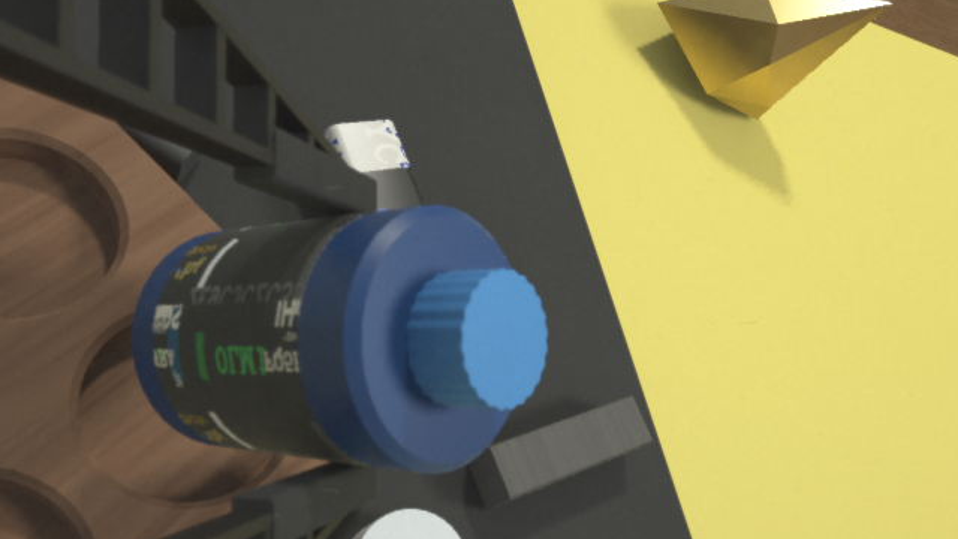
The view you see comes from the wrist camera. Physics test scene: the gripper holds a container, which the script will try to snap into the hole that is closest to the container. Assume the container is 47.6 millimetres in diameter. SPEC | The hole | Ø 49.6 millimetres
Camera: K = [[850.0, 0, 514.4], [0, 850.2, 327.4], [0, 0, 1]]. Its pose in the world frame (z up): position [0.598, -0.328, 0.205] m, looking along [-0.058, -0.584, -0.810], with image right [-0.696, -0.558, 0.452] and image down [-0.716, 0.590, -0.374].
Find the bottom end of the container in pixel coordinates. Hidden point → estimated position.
(228, 338)
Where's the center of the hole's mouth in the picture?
(190, 400)
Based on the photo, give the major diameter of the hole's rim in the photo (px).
212
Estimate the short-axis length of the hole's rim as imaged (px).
191
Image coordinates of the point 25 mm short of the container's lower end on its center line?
(301, 338)
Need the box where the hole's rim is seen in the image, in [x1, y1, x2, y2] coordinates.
[78, 309, 290, 499]
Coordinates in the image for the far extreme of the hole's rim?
(230, 318)
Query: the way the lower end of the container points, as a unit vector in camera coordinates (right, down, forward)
[-0.80, 0.01, 0.60]
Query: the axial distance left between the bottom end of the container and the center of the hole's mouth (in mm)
30
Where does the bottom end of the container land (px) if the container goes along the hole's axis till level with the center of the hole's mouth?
(207, 381)
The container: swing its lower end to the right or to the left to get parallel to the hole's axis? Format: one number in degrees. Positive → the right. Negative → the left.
31
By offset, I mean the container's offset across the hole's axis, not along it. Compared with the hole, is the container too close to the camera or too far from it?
Too far
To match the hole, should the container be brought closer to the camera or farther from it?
Closer
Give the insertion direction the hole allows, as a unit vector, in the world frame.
[0.00, 0.00, -1.00]
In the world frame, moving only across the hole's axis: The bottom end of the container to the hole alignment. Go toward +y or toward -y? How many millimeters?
6 mm +y
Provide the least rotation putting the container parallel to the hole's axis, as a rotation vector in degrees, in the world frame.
[-6, 31, 0]
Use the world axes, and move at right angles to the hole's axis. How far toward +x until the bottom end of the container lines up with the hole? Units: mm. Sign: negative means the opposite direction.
-1
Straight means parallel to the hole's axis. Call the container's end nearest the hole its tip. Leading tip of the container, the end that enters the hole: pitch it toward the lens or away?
Toward the lens
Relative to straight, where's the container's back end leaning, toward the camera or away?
It's leaning toward the camera.
